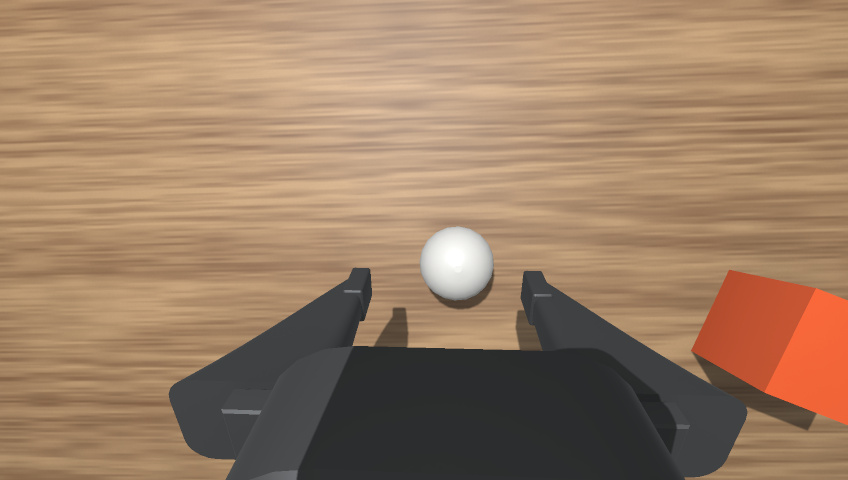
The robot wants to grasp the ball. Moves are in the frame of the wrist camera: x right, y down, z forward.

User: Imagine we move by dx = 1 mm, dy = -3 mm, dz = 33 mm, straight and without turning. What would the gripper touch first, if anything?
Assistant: Nothing

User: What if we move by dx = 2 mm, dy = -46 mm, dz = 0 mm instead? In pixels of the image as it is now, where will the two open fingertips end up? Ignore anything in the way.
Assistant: (376, 150) and (526, 151)

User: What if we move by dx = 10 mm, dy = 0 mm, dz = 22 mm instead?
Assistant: (403, 276) and (532, 278)

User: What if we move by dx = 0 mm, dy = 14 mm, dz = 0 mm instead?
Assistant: (371, 322) and (521, 326)

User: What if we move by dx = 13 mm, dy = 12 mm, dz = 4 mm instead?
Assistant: (410, 314) and (556, 317)

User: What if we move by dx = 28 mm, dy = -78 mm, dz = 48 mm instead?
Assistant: (443, 105) and (554, 105)

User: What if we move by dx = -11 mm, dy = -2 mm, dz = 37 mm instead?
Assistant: (358, 267) and (476, 269)
